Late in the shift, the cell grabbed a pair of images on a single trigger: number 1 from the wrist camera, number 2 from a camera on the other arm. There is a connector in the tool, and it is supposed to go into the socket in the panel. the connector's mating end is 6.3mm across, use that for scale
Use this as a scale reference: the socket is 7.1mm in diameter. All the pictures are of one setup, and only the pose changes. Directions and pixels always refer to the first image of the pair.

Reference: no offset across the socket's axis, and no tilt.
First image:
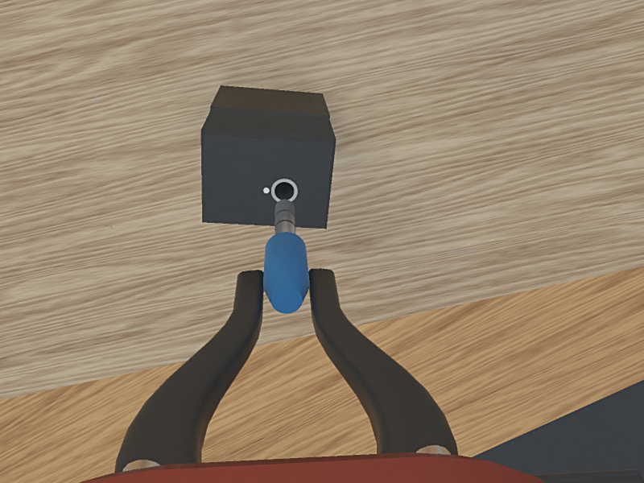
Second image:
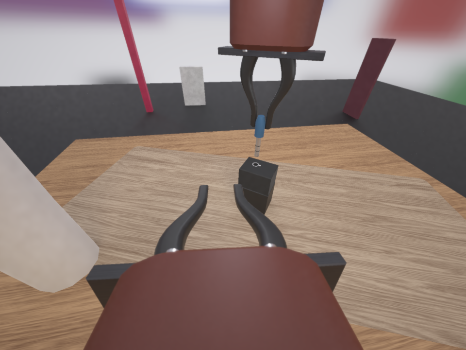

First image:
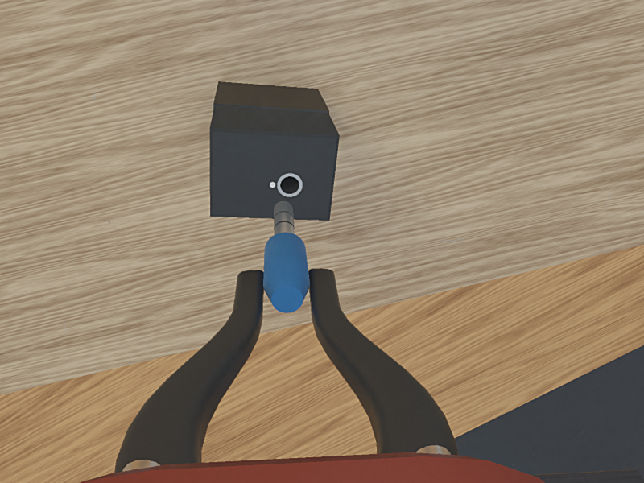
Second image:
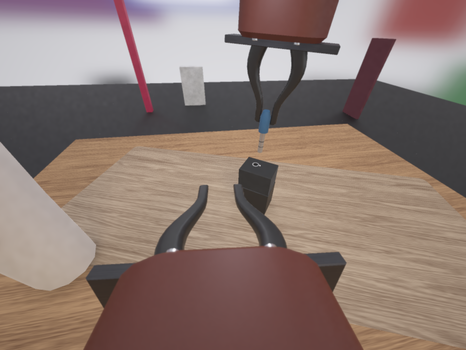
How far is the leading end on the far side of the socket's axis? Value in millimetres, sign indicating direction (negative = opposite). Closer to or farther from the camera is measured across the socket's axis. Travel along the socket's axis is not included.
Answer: -1.2
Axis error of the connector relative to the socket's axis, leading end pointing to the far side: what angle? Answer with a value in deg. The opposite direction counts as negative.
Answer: 2.3
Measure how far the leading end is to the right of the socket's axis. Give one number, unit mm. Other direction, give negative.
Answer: -3.6
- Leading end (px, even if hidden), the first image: [283, 208]
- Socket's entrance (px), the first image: [289, 185]
